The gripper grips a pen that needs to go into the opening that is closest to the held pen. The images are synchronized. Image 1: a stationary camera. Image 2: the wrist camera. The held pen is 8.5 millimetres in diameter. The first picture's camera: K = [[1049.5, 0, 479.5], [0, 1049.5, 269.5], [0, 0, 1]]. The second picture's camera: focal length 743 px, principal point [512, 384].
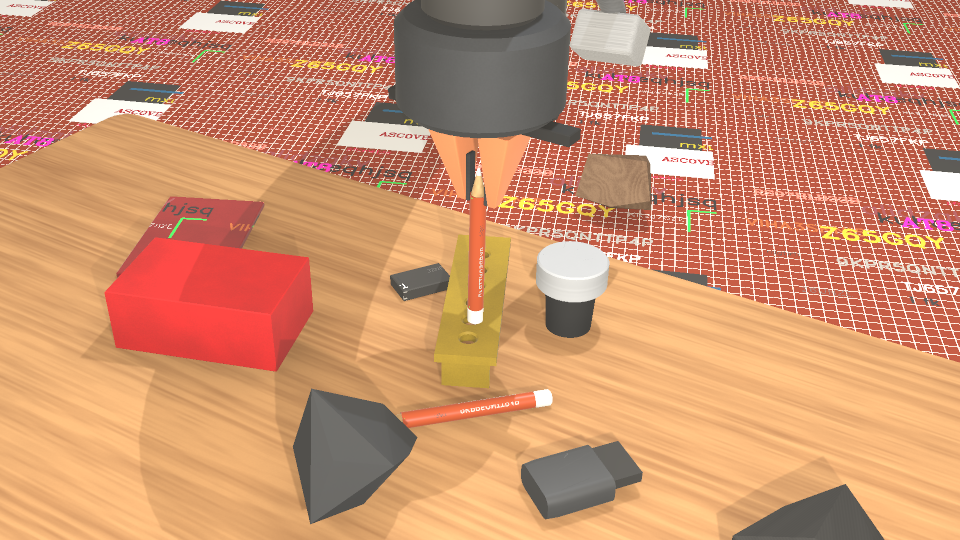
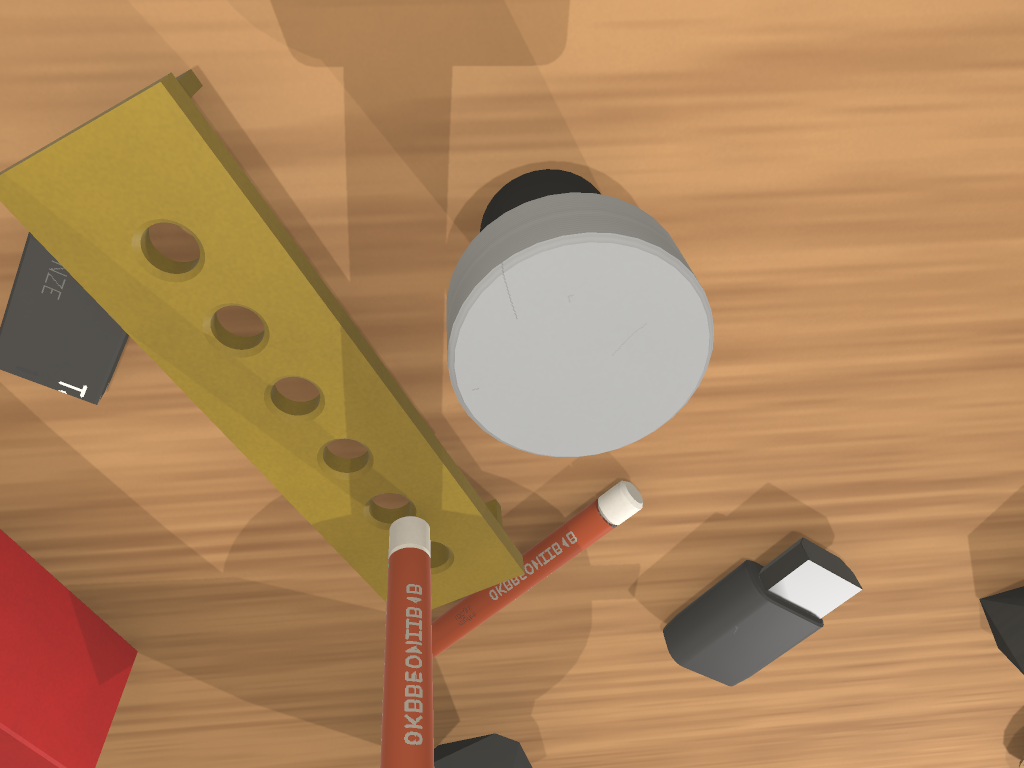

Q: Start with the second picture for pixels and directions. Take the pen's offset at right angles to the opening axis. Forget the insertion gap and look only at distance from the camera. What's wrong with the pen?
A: Too far from the camera.

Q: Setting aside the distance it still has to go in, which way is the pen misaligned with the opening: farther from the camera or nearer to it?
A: Farther

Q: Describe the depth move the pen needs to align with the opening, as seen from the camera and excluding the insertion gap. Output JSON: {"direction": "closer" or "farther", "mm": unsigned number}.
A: {"direction": "closer", "mm": 2}

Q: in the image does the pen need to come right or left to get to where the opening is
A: left

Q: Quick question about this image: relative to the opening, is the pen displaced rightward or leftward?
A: It's displaced rightward.
